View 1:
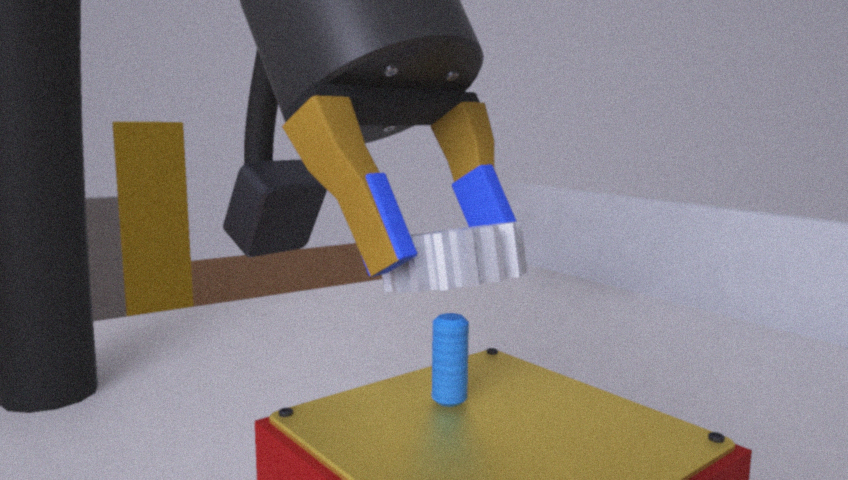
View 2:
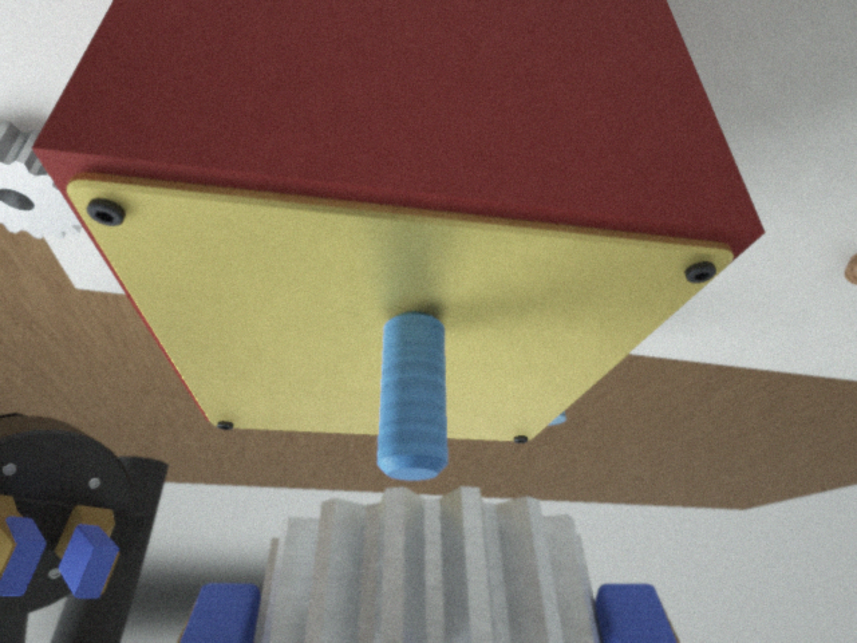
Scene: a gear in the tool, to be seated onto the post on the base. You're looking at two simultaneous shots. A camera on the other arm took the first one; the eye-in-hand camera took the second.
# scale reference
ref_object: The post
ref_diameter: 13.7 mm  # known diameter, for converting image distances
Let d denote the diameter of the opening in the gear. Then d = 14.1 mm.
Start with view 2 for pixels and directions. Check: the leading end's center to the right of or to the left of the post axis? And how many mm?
right, 2.7 mm

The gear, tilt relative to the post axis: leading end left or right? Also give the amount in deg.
left, 1 degree

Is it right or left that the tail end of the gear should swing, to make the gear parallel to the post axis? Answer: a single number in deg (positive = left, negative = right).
1

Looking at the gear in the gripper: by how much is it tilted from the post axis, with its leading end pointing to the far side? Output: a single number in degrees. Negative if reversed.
11
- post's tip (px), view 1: (450, 316)
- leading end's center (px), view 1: (455, 280)
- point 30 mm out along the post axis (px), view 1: (451, 237)
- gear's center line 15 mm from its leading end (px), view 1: (450, 241)
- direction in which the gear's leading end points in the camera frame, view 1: [0.13, 0.99, 0.03]
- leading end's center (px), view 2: (426, 549)
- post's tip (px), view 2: (412, 474)
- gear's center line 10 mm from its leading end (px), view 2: (428, 611)
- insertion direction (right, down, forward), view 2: [0.00, -0.87, 0.50]
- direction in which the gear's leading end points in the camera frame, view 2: [-0.02, -0.75, 0.66]
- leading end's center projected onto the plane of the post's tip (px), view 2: (426, 474)
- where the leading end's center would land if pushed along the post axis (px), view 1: (454, 315)

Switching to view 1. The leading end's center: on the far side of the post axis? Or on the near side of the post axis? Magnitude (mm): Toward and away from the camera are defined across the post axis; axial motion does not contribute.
far side, 2.3 mm
